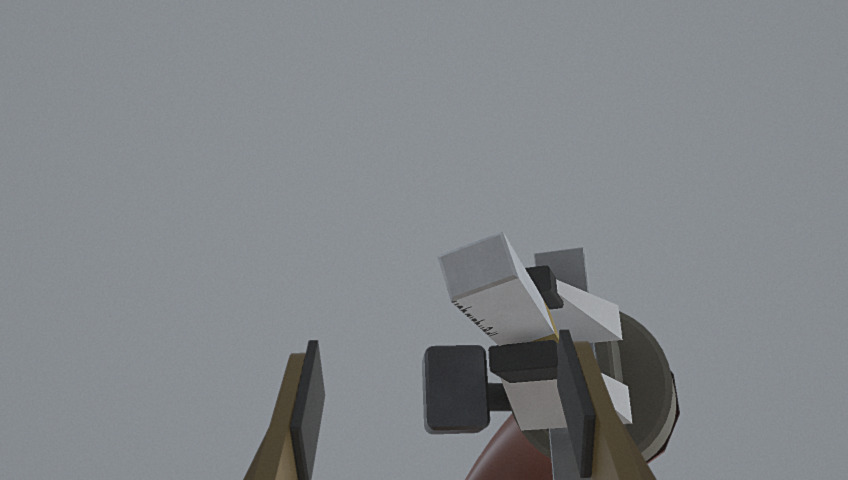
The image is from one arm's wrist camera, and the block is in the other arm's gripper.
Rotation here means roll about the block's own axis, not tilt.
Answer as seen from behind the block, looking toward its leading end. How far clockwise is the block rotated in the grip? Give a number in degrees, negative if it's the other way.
+14
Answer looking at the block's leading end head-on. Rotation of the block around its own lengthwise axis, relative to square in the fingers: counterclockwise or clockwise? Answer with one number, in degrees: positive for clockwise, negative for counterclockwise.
-14
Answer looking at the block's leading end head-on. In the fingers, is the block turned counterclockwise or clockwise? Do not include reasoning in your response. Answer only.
Counterclockwise
